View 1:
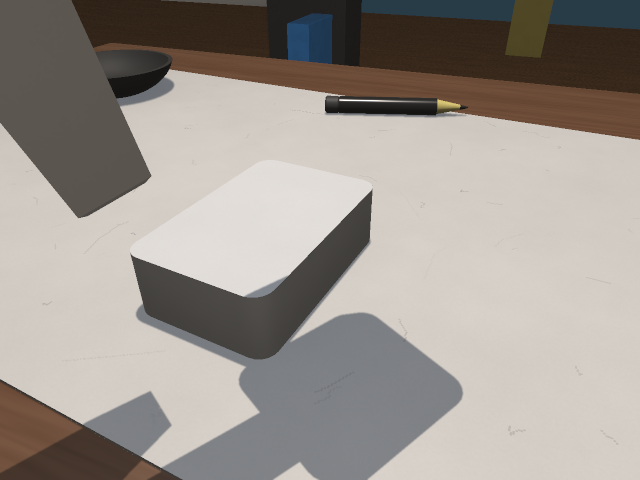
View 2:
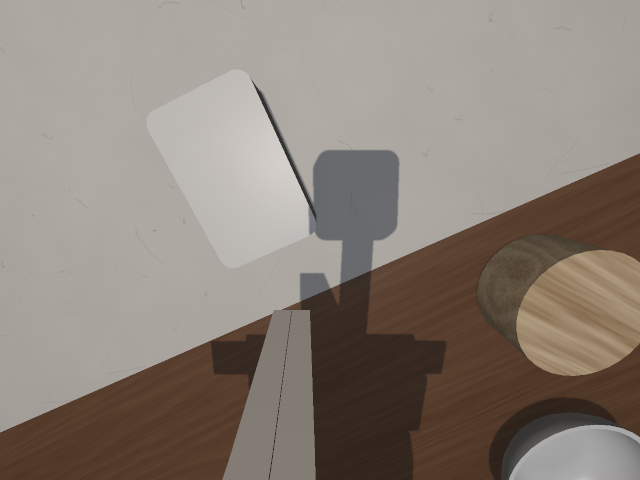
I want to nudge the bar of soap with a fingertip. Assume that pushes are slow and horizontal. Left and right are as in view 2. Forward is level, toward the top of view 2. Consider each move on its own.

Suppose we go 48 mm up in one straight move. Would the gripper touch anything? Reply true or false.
false

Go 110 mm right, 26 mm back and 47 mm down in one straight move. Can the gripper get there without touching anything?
No

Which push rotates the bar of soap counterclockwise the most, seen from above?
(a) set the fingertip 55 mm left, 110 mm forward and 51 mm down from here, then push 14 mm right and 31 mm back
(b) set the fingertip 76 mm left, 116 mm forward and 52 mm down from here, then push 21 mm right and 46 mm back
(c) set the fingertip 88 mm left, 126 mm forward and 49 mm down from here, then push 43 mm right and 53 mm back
(b)
